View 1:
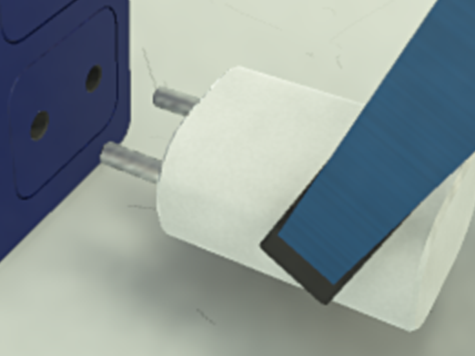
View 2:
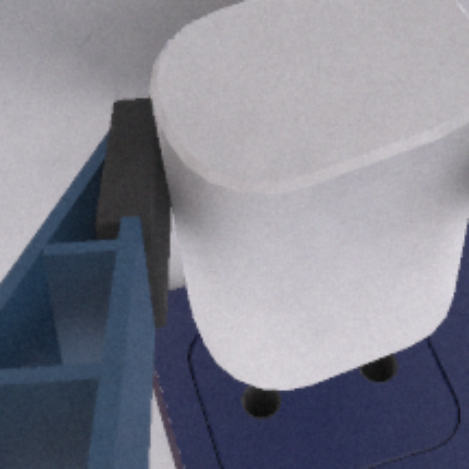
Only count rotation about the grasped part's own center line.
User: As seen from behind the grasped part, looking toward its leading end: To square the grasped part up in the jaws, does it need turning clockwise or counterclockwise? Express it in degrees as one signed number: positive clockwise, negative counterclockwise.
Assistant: 19

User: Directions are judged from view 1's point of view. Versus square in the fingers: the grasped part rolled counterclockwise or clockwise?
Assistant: Counterclockwise

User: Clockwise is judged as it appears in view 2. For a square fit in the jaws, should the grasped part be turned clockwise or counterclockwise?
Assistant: Clockwise

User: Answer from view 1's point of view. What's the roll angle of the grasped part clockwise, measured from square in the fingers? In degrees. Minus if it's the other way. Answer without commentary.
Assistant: -19
